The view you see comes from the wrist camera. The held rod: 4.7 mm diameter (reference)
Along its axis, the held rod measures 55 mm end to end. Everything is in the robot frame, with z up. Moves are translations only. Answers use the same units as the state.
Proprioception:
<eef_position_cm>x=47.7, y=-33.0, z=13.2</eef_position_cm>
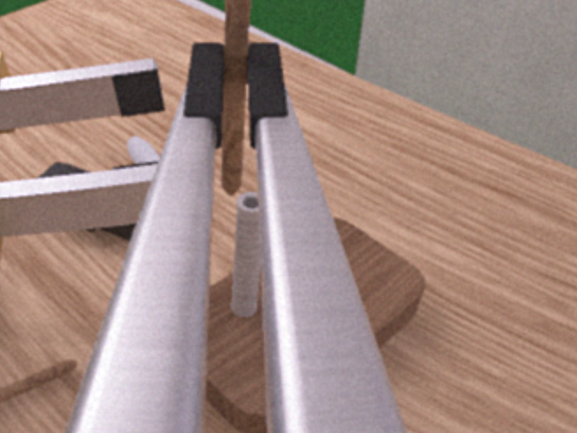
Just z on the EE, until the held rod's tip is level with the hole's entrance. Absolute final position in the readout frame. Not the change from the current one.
x=47.7, y=-33.0, z=9.9
